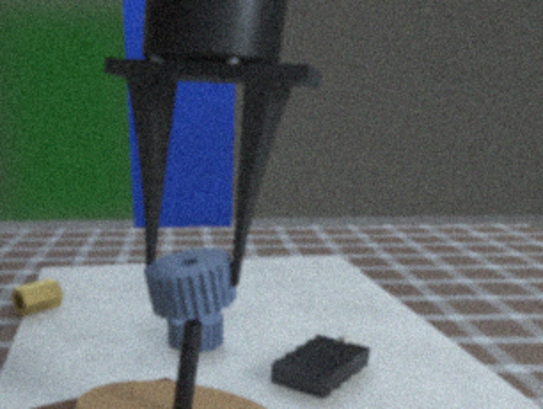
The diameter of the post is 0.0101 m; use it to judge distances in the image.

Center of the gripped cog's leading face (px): (194, 302)
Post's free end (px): (194, 319)
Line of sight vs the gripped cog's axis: 68°
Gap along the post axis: 9 mm
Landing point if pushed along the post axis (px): (192, 319)
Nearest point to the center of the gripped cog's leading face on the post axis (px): (196, 301)
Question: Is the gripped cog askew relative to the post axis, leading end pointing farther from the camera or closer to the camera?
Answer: Farther
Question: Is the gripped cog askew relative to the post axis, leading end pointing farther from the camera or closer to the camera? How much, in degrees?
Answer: 14° farther
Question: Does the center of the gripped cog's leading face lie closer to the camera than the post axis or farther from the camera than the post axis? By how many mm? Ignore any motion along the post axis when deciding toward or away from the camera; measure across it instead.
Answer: Can't tell exactly from this view: somewhere between 4 mm closer and 16 mm farther. A closer look or another angle would help.
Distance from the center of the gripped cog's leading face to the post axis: 2 mm
